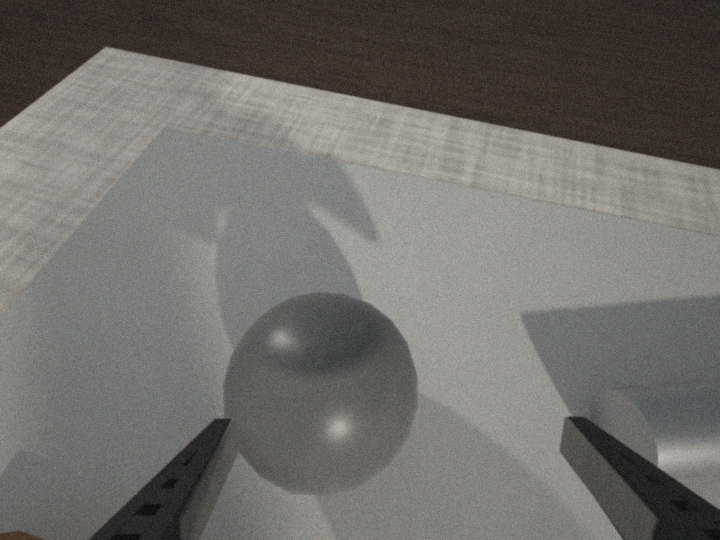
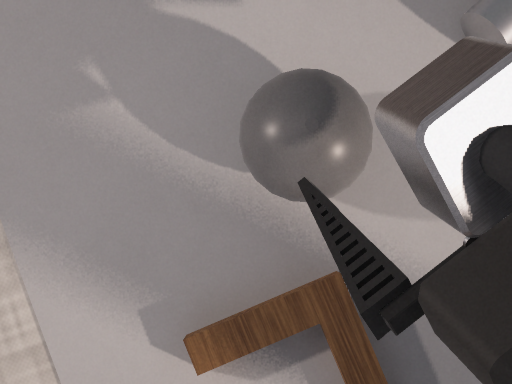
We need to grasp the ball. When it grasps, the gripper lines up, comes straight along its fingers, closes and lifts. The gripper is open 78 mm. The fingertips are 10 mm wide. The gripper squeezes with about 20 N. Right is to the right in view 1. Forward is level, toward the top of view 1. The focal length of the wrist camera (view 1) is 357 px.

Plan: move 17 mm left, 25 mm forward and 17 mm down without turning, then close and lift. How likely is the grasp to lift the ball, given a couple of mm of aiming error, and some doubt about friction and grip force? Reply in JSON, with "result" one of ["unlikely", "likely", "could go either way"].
{"result": "could go either way"}

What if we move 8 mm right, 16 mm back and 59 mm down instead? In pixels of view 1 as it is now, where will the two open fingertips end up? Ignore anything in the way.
[298, 503] and [514, 501]

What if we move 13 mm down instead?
[250, 441] and [537, 440]
